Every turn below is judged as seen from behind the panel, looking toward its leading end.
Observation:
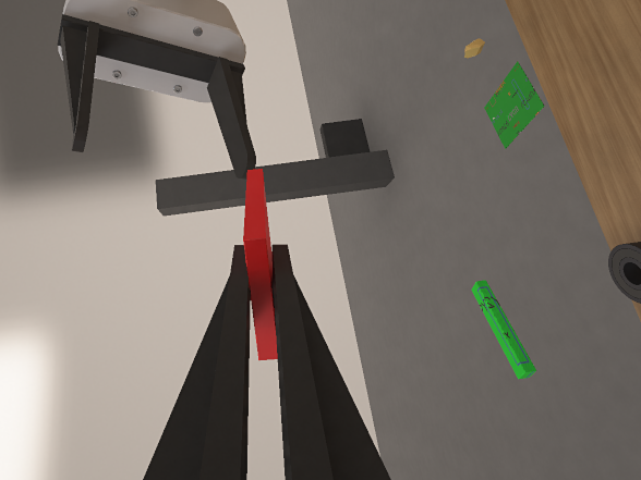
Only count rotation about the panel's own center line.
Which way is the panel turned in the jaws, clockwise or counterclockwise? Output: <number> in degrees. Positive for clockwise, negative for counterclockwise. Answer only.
-5

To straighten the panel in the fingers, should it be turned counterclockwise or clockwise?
Clockwise
